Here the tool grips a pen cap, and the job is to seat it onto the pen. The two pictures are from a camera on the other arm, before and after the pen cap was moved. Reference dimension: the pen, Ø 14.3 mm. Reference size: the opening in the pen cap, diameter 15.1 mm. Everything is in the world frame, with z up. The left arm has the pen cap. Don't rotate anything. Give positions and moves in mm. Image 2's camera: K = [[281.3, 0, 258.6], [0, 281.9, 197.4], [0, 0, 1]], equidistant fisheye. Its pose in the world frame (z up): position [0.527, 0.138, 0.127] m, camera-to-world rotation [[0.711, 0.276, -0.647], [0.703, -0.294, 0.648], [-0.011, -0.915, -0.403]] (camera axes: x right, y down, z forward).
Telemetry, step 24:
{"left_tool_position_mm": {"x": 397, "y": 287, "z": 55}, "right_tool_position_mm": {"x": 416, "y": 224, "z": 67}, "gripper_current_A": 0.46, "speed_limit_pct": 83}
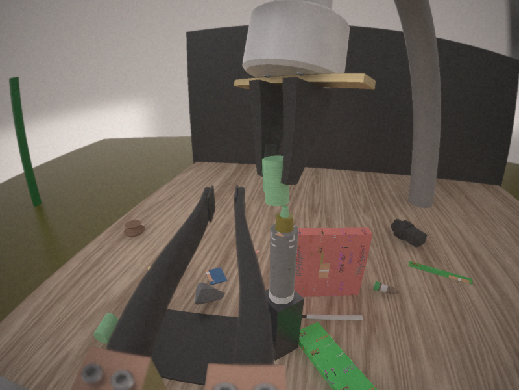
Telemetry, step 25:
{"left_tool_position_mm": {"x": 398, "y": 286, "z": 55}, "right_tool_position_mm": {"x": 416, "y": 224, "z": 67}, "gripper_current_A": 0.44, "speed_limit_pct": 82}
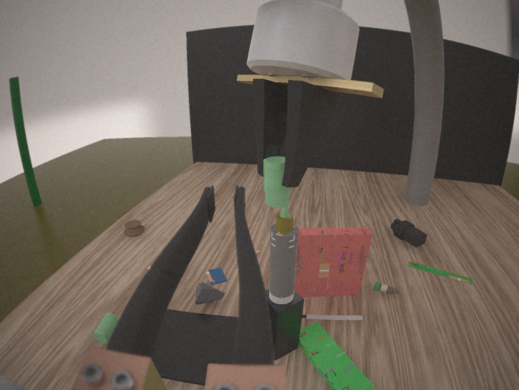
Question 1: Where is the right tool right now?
{"x": 416, "y": 224, "z": 67}
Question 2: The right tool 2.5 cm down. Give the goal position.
{"x": 416, "y": 224, "z": 42}
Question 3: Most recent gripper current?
0.44 A
